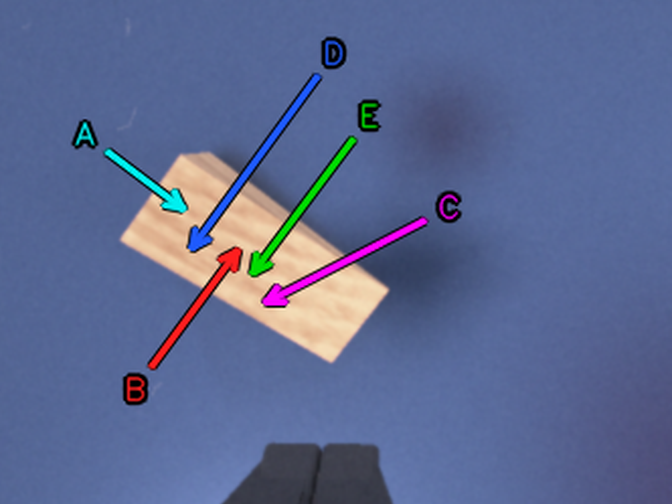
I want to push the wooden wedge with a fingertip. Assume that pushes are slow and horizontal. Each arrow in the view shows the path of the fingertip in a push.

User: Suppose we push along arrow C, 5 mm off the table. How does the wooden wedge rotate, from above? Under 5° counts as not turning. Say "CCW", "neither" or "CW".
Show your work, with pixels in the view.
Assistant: The push goes from [423, 220] to [266, 301].
In the view, it goes mostly left.
The center of mass is at [240, 244]. Projected to the push's height, it's at [244, 241].
The push's line passes below the center of mass.
Pushing left, below the center of mass, turns it clockwise.
Answer: CW
